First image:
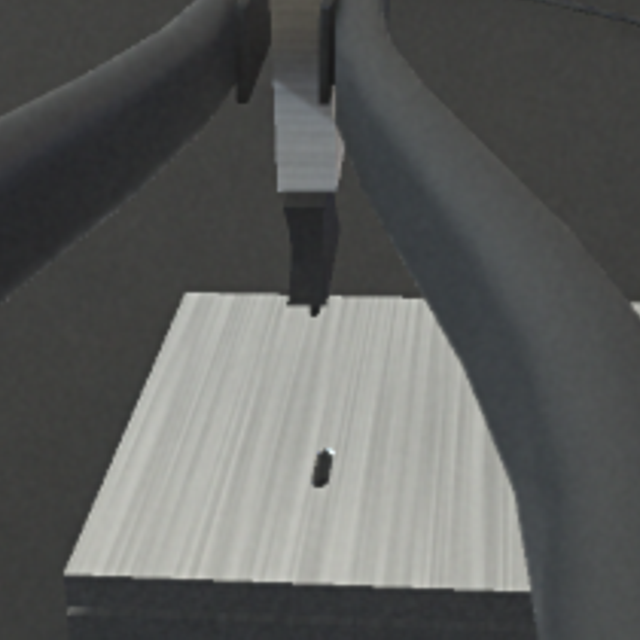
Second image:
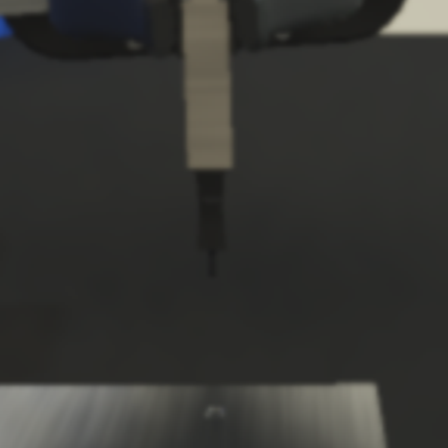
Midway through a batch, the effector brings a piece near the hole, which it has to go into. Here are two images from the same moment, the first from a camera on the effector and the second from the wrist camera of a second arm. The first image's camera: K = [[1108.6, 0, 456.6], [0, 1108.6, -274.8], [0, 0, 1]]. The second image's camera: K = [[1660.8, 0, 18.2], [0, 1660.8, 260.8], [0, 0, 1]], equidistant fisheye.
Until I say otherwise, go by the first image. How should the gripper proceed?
Turn the piece 2.8° clockwise, as seen from its top. Then slide it straight in.

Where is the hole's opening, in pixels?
(322, 467)

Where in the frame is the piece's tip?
(316, 303)

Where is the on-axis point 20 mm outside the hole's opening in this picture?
(317, 329)

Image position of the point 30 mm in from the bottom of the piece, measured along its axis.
(308, 81)

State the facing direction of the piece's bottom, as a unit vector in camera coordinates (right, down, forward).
[0.01, 0.99, 0.17]

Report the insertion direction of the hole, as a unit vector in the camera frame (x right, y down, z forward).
[0.01, 0.99, 0.17]

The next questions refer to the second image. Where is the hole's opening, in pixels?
(215, 412)

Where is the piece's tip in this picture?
(212, 273)

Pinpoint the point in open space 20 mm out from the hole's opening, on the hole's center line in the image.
(212, 296)

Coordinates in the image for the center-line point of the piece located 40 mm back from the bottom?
(205, 29)

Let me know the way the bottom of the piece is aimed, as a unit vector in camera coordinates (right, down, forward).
[0.05, 0.98, 0.20]

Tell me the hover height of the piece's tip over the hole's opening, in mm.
23.8 mm

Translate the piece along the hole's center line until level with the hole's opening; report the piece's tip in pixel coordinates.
(215, 412)

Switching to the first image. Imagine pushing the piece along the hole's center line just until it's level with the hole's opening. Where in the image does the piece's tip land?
(322, 468)
